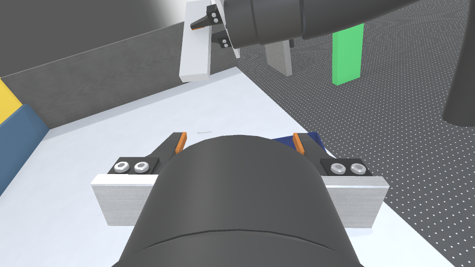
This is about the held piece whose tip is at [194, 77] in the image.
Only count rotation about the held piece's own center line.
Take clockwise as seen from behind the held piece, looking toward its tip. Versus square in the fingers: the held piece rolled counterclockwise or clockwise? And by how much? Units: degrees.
7.2° counterclockwise
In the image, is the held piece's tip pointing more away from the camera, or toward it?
toward
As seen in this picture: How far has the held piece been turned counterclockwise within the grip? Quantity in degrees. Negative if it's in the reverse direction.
-7.2
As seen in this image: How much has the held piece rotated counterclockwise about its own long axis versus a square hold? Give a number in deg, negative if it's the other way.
-7.2
